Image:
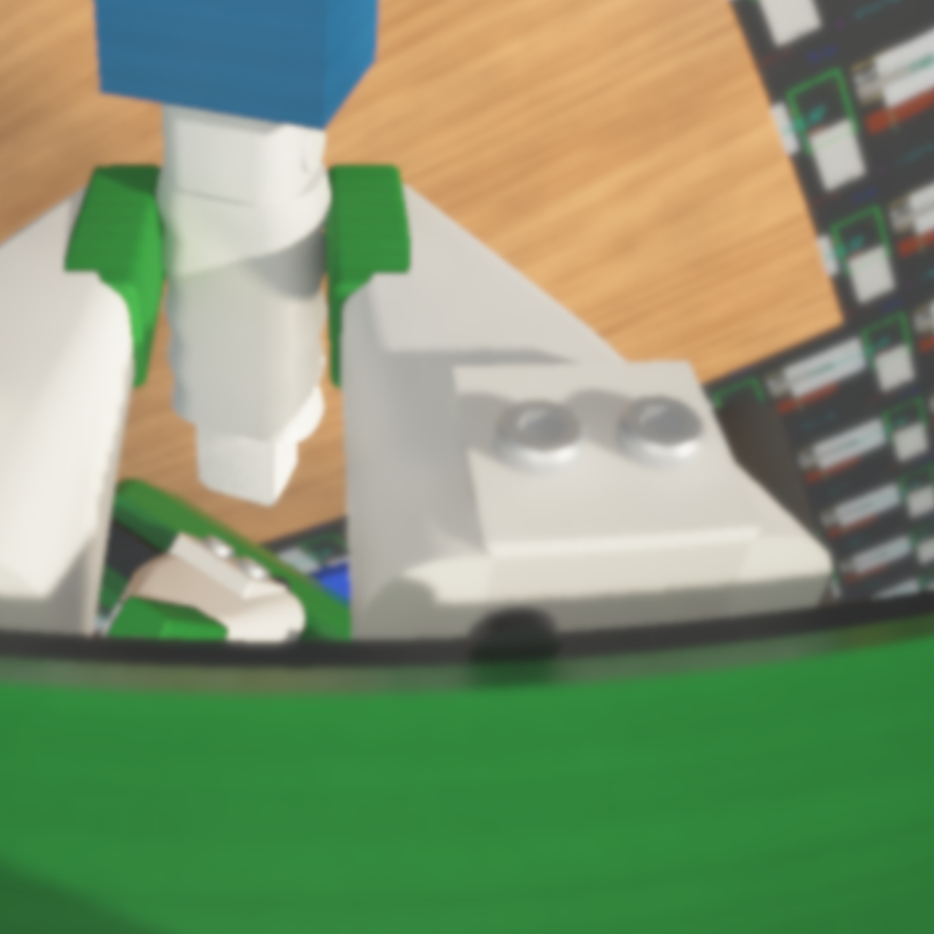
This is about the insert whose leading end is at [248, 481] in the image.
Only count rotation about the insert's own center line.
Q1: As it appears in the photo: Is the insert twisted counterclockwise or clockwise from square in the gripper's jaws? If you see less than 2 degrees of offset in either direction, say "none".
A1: clockwise
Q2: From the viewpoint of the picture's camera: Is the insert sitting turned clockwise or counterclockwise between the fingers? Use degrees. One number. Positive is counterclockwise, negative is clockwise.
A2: -20
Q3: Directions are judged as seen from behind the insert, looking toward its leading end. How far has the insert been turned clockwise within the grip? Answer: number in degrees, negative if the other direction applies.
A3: 20
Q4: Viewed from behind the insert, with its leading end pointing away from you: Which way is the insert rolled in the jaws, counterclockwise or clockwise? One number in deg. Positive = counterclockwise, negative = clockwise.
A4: -20
